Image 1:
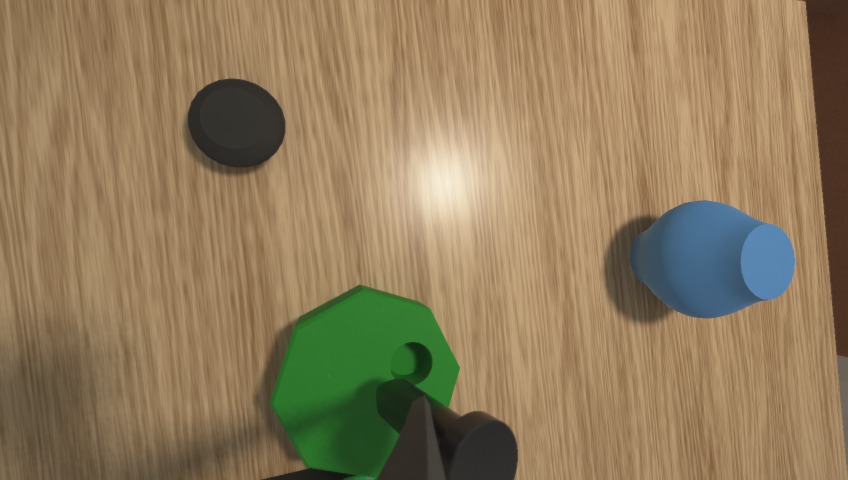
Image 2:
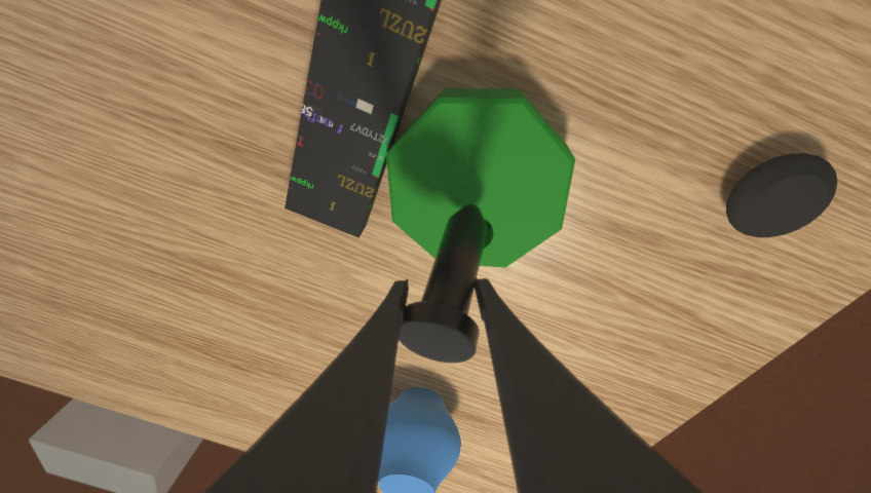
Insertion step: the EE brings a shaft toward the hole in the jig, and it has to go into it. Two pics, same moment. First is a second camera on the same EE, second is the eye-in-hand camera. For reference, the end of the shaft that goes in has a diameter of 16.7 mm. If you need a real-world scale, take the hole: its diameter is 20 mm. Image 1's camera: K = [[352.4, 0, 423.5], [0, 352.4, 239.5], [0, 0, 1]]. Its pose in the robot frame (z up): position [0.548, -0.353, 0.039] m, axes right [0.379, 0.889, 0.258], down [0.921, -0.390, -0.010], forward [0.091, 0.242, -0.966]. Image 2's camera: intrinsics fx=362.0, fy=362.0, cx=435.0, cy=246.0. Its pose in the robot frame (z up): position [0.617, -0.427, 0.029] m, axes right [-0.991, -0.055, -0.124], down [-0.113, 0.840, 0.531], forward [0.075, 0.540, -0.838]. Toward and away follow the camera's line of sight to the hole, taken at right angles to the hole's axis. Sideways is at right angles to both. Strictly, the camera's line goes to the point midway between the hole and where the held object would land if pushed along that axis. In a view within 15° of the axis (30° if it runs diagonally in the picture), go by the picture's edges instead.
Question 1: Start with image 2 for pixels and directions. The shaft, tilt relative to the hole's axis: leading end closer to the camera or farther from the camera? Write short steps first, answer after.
Leading end at [471, 211]
50 mm back along its center line: [443, 309]
If it were straight, that would be at [465, 283]
The difference has a component of 32.8 px farther from the camera
At about 2.37 px/mm, that's 32.8 / 2.37 = 13.8 mm
Its tail end leans asin(13.8 / 50) = 16° that way, so its leading end points closer to the camera
=> closer

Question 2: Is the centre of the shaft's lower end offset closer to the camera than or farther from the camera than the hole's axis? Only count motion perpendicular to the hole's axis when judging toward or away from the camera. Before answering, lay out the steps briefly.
Image 2: leading end at [471, 211], hole at [471, 233]
Image 1: leading end at [384, 390], hole at [411, 363]
Let g be the gap along the axis, d the offset away from image 2's camera, and s the offset to the right in image 2
s ≈ -1.0 mm
In image 2 it looks -9.5 mm out along the axis: 0.5 g + 0.86 d = -9.5
In image 1 it looks -15.7 mm across the axis (right is positive): 0.99 d + 0.15 s = -15.7
Solving: g = 8.0 mm, d = -15.7 mm
=> closer

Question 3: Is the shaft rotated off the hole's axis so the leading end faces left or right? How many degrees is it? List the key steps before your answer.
Leading end at [471, 211]
50 mm back along its center line: [443, 309]
If it were straight, that would be at [465, 283]
The difference has a component of 19.8 px left
At about 3.08 px/mm, that's 19.8 / 3.08 = 6.4 mm
Its tail end leans asin(6.4 / 50) = 7° that way, so its leading end points right
=> right, 7°
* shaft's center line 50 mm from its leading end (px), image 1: [457, 447]
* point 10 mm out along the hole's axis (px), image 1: [416, 371]
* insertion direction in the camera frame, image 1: [-0.26, 0.01, 0.97]
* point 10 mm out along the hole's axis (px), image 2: [471, 244]
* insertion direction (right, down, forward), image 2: [0.12, -0.53, 0.84]
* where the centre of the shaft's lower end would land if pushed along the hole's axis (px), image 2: [472, 203]
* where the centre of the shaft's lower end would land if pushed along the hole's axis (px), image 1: [381, 383]
